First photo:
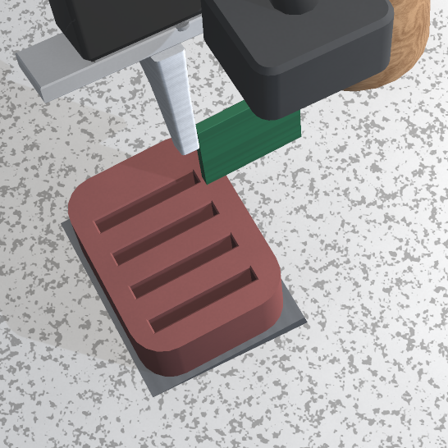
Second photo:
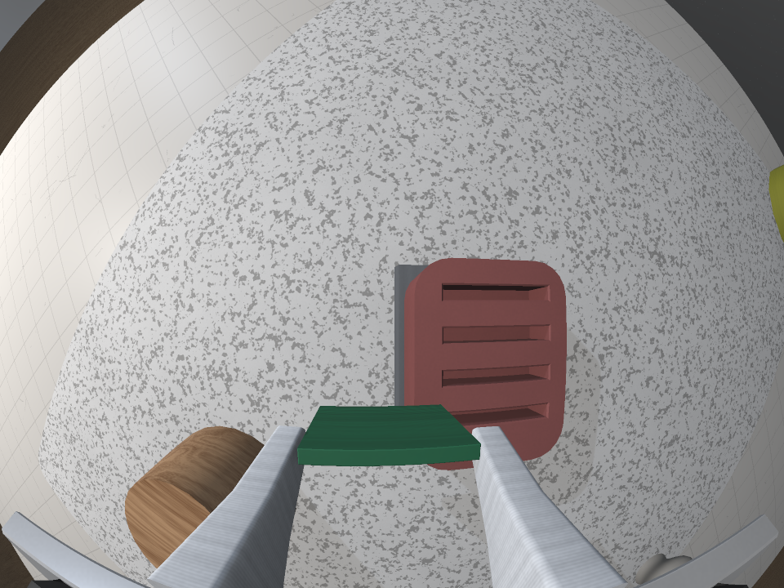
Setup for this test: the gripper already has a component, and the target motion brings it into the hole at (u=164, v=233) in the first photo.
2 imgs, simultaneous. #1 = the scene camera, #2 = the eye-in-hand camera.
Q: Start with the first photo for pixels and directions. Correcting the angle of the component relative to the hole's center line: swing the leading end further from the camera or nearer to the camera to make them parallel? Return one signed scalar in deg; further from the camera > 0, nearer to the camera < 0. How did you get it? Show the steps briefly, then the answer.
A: If it were straight, the component would be seen about 26° from end-on
It's seen about 27° from end-on
Its tail end leans 27 - 26 = 1° further from the camera, so its leading end points nearer to the camera
=> 1
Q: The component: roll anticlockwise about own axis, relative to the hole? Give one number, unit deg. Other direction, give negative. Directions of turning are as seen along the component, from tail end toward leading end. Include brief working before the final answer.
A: Across its leading end, its midline runs from (204, 181) to (298, 133)
Matched to the hole, that would run from (204, 181) to (298, 133)
So it's rolled about 0°
=> 0
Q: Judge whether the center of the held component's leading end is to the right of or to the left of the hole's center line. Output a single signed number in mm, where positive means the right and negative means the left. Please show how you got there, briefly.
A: Leading end at (251, 157), hole at (164, 233)
Gap along the axis ≈ 2.4 mm
Pushed straight in, it lands at (252, 160)
Its miss has a component of 99.2 px to the right
Scale that way ≈ 2.91 px/mm
Offset = 99.2 / 2.91 = 34.1 mm
=> 34.1
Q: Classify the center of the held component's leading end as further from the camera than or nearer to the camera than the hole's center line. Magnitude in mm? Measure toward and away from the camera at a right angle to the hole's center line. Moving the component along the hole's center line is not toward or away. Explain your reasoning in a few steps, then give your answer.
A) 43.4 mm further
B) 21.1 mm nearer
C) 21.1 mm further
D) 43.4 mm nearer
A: The first photo: leading end at (251, 157), hole at (164, 233)
The second photo: leading end at (381, 411), hole at (499, 376)
Let g be the gap along the axis, d the offset away from the first photo's camera, and s the offset to the right in the first photo
s ≈ 34.1 mm
In the first photo it looks 17.8 mm out along the axis: 0.41 g + 0.91 d - 0.07 s = 17.8
In the second photo it looks 22.8 mm across the axis (down is positive): 1.0 d + 0.05 s = 22.8
Solving: g = 2.4 mm, d = 21.1 mm
=> C
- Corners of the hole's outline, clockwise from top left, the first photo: (111, 253), (211, 202), (217, 213), (118, 264)
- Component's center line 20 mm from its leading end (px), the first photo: (248, 130)
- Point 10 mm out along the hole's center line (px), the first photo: (161, 221)
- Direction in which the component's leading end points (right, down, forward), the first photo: [0.12, 0.46, 0.88]
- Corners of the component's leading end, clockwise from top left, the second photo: (320, 405), (440, 404), (440, 415), (320, 416)
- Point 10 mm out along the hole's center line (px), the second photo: (512, 380)
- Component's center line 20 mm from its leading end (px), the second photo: (385, 431)
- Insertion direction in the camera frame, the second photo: [-0.08, 0.09, 0.99]
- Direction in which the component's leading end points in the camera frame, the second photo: [-0.08, 0.09, 0.99]
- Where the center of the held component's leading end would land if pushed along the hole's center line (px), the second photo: (380, 409)
